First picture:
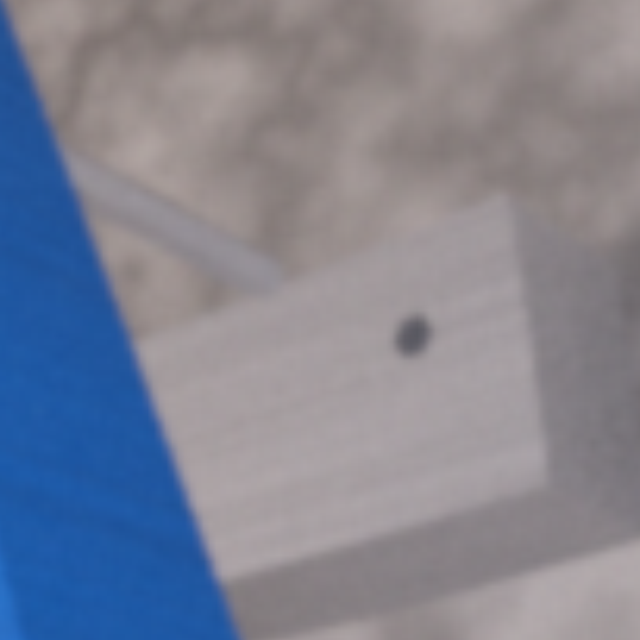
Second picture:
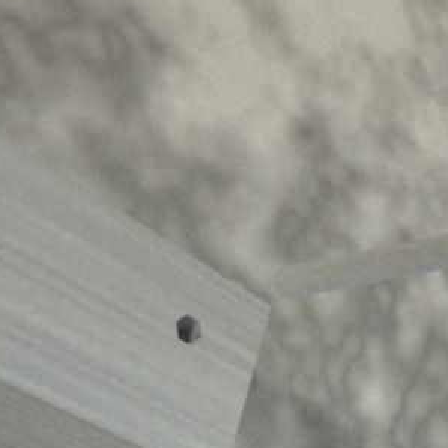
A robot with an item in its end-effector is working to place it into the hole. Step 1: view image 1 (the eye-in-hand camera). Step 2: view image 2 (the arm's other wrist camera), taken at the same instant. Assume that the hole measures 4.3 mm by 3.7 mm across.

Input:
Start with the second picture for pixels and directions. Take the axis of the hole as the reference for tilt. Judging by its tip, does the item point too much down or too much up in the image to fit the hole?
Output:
up
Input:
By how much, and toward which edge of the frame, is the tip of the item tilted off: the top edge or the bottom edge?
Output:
7° toward the top edge
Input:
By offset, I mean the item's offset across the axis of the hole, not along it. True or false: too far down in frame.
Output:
False
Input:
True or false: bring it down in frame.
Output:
True
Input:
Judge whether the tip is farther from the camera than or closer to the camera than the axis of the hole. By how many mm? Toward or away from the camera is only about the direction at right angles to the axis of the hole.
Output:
1.6 mm closer
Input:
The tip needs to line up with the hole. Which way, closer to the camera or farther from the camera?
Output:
Farther
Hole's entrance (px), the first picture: (413, 336)
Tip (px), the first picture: (266, 277)
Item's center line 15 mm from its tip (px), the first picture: (165, 224)
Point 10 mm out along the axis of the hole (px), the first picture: (350, 302)
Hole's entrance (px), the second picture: (189, 330)
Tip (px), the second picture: (283, 283)
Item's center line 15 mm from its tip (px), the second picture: (381, 264)
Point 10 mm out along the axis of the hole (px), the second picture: (243, 310)
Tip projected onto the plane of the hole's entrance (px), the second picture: (175, 323)
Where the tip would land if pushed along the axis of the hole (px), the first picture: (393, 344)
